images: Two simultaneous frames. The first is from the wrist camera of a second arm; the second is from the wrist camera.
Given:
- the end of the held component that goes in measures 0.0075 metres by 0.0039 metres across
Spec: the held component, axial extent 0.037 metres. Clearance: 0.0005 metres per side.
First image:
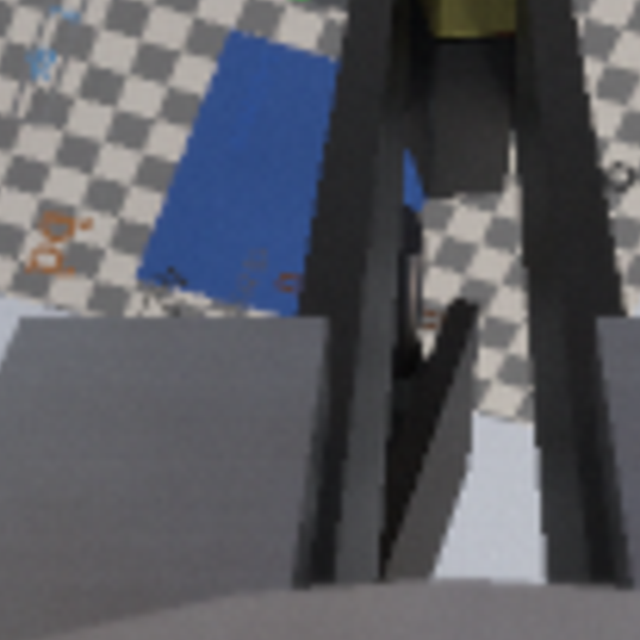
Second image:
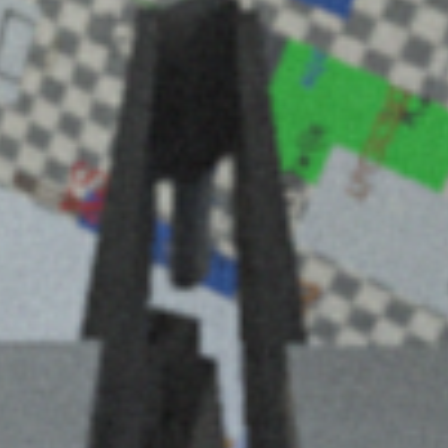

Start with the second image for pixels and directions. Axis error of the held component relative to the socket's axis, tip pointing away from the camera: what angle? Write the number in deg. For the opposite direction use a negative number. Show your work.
If it were straight, the held component would be seen about 64° from end-on
It's seen about 65° from end-on
Its back end leans 65 - 64 = 1° further from the camera, so its tip points nearer to the camera
=> -1
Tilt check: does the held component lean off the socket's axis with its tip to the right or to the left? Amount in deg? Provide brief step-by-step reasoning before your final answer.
Tip at [189, 279]
30 mm back along its center line: [198, 54]
If it were straight, that would be at [193, 55]
The difference has a component of 4.8 px to the right
At about 8.23 px/mm, that's 4.8 / 8.23 = 0.6 mm
Its back end leans asin(0.6 / 30) = 1° that way, so its tip points to the left
=> 1° left
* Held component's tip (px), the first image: [403, 229]
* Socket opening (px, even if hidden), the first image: [453, 158]
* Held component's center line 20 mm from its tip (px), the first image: [393, 382]
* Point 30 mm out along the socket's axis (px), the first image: [437, 394]
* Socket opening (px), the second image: [157, 328]
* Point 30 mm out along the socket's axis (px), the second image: [160, 113]
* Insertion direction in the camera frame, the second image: [-0.02, 0.95, 0.31]
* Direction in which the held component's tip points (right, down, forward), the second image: [-0.04, 0.95, 0.30]
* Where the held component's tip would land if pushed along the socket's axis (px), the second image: [187, 335]
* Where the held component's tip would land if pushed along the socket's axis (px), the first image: [407, 161]
